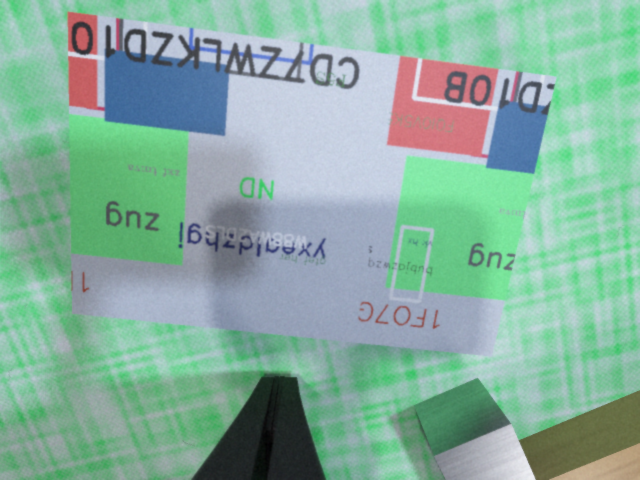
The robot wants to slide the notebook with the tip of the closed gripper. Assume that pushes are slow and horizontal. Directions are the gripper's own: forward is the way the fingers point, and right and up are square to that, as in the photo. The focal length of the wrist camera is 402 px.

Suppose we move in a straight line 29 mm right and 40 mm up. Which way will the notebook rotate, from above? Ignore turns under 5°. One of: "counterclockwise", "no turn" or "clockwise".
counterclockwise

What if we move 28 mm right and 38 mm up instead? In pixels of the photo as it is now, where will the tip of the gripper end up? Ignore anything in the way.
(364, 297)

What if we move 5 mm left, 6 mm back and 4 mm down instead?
(263, 417)
